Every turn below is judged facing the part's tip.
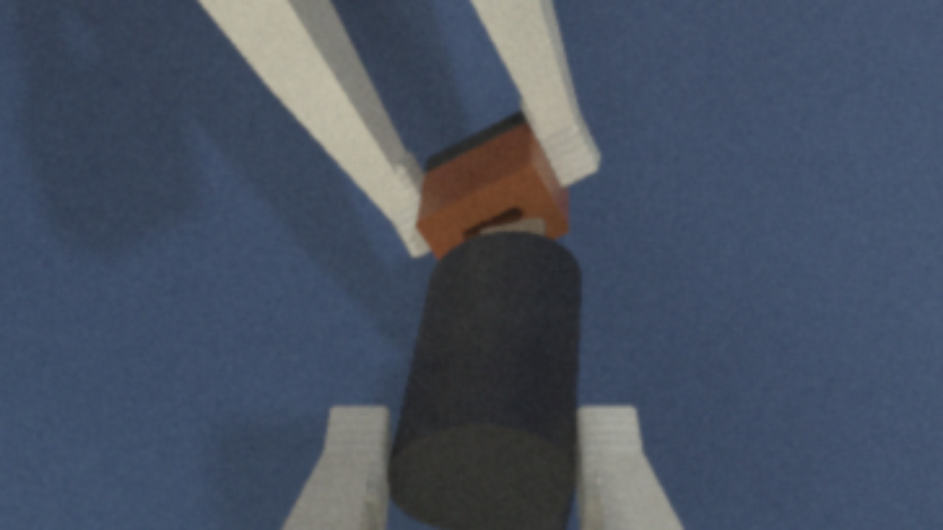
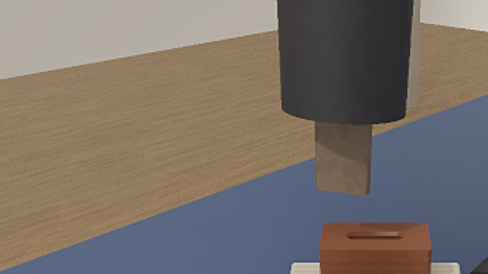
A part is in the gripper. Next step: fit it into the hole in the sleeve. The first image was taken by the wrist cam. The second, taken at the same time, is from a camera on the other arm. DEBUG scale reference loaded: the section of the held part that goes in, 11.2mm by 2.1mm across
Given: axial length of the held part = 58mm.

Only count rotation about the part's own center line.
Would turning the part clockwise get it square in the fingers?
No
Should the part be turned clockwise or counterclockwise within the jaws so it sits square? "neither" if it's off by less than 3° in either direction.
Counterclockwise
